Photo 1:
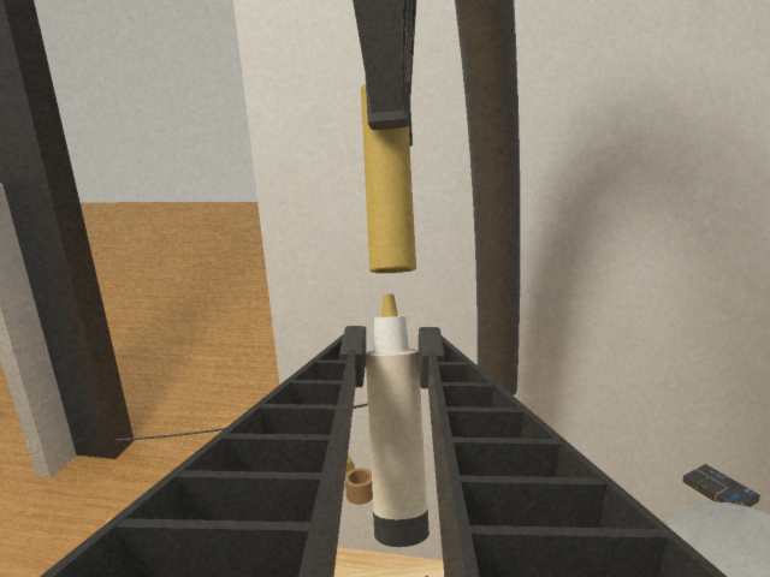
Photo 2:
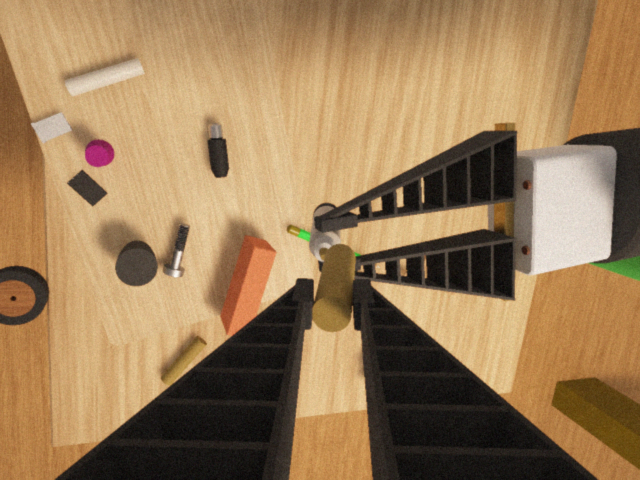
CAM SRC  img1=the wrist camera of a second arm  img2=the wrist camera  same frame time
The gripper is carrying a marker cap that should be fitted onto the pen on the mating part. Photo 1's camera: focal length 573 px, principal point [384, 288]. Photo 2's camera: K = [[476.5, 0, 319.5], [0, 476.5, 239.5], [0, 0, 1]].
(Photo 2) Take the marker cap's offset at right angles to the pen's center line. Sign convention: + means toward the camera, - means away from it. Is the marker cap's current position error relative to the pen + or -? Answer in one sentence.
The error is +.

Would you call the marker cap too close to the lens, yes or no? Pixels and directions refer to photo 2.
Yes

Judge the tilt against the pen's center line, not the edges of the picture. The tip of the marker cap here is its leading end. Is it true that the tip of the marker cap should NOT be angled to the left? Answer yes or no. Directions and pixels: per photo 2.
no

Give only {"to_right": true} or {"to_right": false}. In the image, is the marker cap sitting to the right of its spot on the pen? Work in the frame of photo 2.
{"to_right": true}

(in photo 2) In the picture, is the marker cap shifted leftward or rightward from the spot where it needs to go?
It's shifted rightward.

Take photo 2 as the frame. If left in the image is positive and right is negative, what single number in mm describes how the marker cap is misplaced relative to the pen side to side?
-7.1 mm
